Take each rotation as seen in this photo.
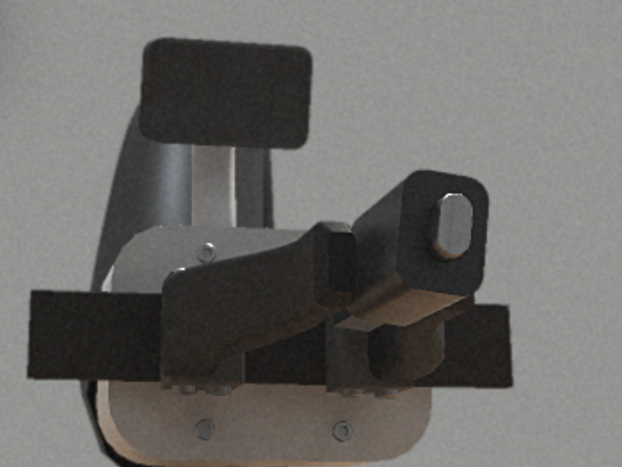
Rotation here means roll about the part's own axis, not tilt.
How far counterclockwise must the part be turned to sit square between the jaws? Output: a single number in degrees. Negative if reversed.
7
